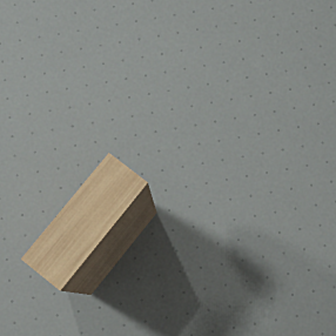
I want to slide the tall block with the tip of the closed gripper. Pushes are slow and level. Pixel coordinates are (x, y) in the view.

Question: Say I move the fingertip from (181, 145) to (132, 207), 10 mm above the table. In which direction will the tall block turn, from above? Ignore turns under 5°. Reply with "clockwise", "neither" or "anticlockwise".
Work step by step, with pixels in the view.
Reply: In the view, it goes mostly down.
The center of mass is at (98, 232). Projected to the push's height, it's at (106, 239).
The push's line passes through the center of mass.
Pushing down, through the center of mass, slides it with almost no turn.
Answer: neither
